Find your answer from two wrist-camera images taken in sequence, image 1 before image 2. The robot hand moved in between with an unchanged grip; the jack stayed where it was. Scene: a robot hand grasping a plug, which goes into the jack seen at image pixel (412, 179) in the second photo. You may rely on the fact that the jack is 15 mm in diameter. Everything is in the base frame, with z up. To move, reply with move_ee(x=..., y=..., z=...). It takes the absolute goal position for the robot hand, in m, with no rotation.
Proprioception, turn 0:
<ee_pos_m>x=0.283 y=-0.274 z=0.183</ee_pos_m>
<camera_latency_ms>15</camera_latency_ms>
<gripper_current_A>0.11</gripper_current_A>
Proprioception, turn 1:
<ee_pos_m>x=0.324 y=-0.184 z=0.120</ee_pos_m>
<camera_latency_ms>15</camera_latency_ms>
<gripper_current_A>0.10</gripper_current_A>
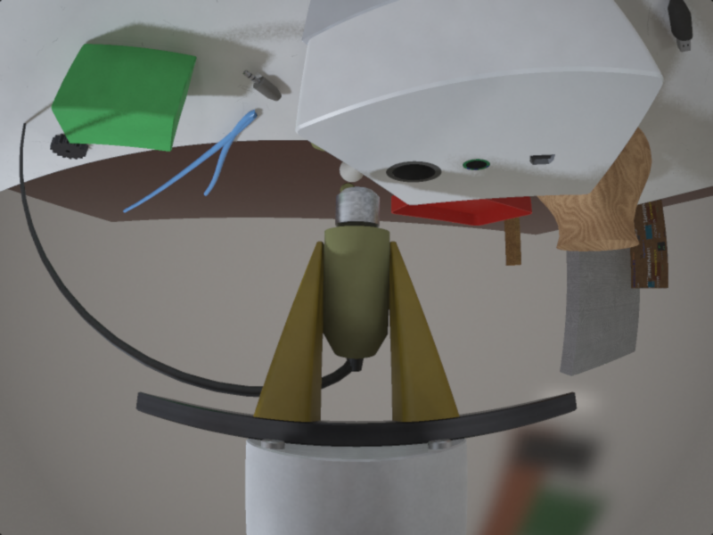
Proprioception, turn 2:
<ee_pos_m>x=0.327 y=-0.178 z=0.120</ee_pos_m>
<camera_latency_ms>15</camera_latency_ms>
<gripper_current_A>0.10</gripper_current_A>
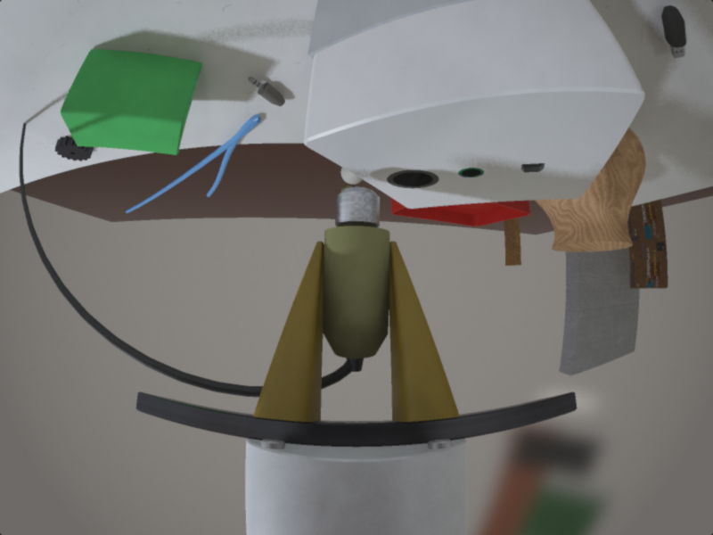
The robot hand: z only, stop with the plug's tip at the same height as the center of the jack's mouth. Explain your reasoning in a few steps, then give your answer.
Now at x=0.327 y=-0.178 z=0.120
Move by x=0.000 y=0.000 z=-0.007
x: 0.327 + 0.000 = 0.327
y: -0.178 + 0.000 = -0.178
z: 0.120 - 0.007 = 0.113
So: move_ee(x=0.327, y=-0.178, z=0.113)
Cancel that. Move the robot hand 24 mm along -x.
move_ee(x=0.303, y=-0.178, z=0.120)
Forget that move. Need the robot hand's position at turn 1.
x=0.324 y=-0.184 z=0.120
